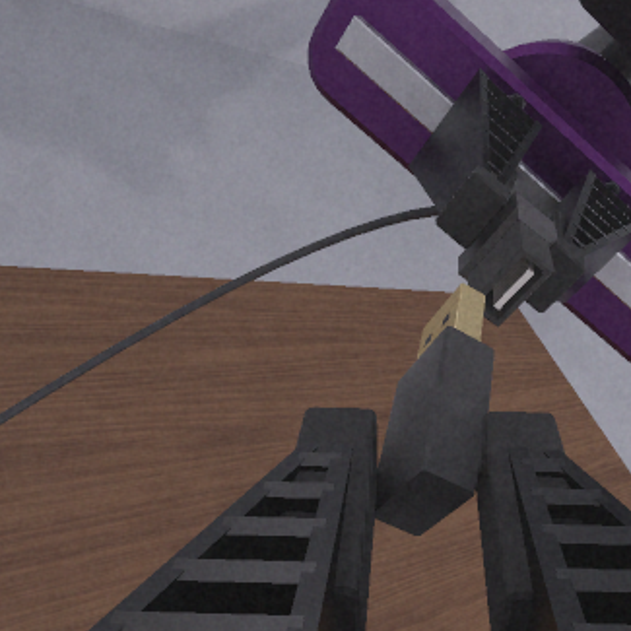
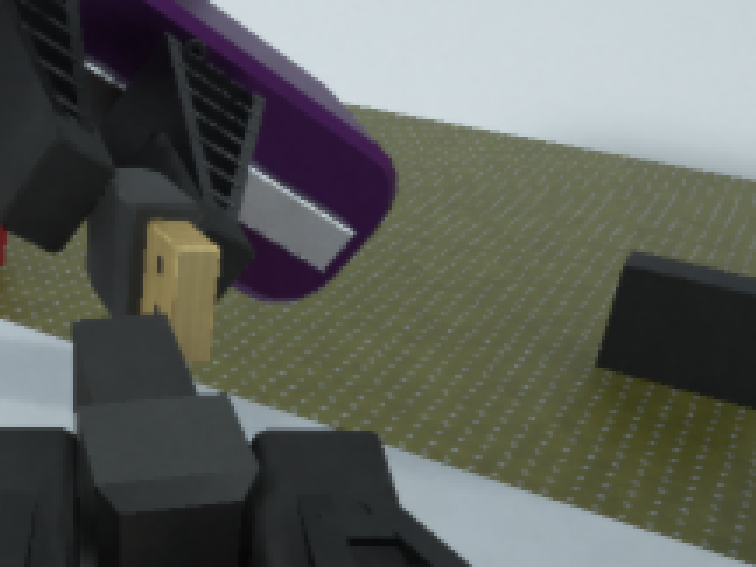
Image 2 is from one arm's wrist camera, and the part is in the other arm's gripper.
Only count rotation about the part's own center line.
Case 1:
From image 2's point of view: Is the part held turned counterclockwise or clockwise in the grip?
counterclockwise
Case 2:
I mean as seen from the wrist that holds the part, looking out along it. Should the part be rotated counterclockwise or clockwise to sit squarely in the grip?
counterclockwise
